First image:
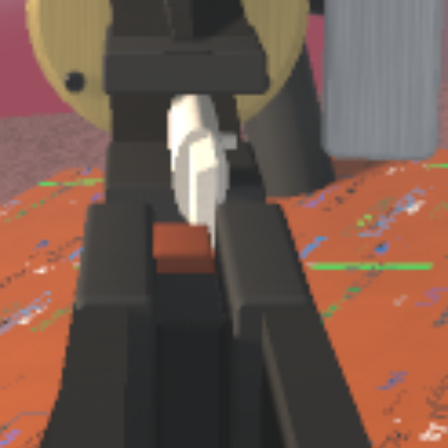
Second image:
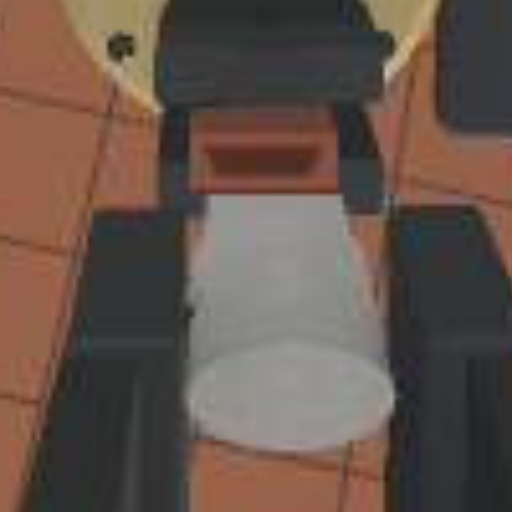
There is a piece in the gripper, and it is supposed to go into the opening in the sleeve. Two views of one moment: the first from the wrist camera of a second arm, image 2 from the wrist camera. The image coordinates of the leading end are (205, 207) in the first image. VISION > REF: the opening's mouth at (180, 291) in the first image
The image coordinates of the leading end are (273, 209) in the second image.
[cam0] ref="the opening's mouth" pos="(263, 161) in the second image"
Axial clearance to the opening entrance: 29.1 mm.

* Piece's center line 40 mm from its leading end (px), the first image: (192, 129)
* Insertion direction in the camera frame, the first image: [0.00, 0.17, -0.99]
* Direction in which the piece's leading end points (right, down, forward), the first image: [0.00, 0.17, -0.99]
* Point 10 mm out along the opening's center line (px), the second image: (265, 190)
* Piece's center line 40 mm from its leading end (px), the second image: (290, 389)
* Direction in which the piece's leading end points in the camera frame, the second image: [-0.02, -0.16, 0.99]
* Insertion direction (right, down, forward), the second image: [-0.02, -0.16, 0.99]
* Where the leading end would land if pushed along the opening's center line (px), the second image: (266, 124)
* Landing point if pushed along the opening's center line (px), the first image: (218, 289)
